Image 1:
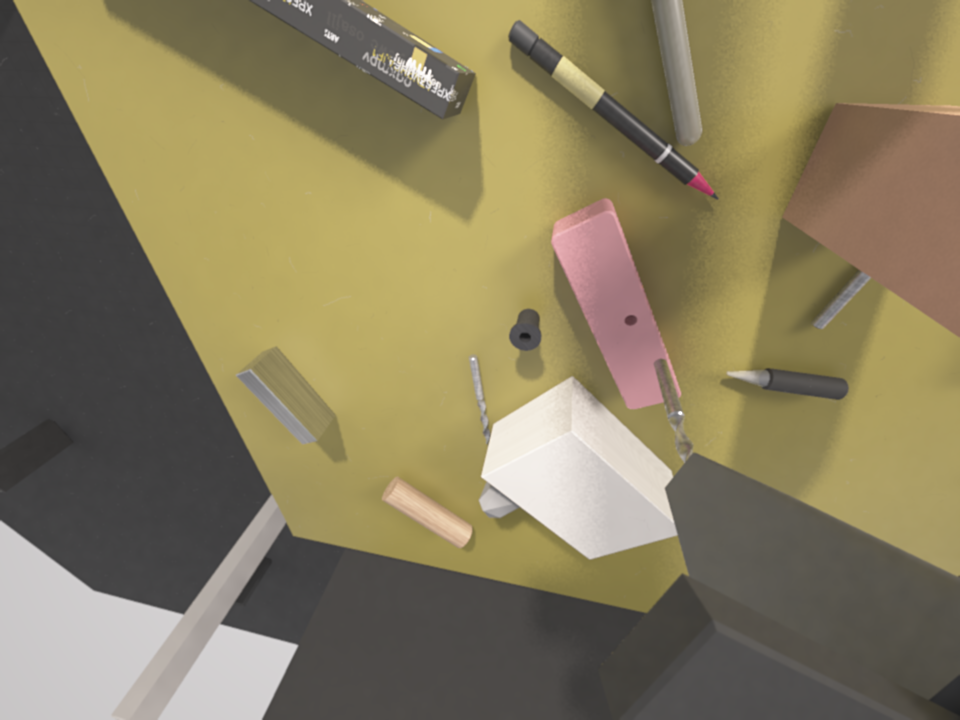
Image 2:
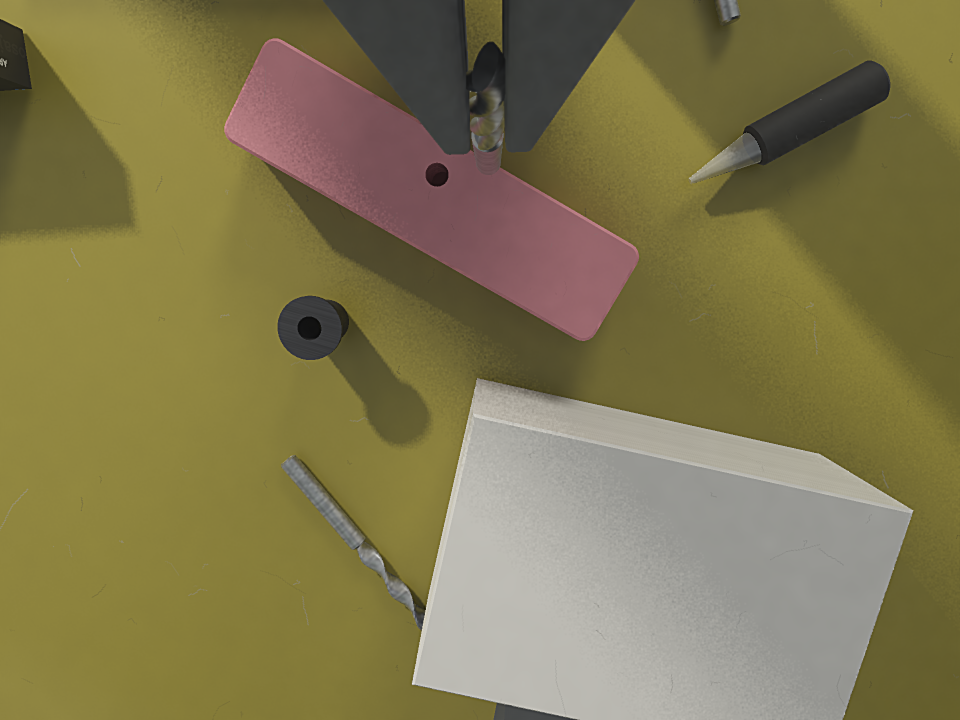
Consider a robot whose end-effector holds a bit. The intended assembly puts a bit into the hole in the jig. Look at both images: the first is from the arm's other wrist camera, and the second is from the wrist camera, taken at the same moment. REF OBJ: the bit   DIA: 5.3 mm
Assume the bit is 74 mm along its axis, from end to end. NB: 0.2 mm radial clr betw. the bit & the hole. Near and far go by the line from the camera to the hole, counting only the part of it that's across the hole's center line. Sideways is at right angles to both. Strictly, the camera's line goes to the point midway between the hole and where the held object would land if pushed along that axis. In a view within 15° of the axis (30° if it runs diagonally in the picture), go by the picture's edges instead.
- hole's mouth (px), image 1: (630, 320)
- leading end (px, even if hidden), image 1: (660, 363)
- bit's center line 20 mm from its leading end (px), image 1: (669, 393)
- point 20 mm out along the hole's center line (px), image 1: (636, 344)
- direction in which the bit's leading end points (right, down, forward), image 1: [0.20, -0.58, 0.79]
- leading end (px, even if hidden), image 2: (488, 162)
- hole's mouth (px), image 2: (436, 174)
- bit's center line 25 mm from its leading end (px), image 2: (487, 143)
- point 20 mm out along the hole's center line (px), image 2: (429, 163)
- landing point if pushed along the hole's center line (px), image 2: (488, 175)
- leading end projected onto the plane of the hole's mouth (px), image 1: (651, 334)

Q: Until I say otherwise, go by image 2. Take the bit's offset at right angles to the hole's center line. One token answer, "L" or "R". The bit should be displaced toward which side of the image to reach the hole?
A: L

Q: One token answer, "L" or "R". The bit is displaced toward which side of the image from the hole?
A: R

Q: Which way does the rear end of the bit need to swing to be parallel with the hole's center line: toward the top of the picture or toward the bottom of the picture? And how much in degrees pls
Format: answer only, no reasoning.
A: 0°

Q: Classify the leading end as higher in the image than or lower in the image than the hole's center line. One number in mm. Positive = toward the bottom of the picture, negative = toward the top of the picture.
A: +0.1
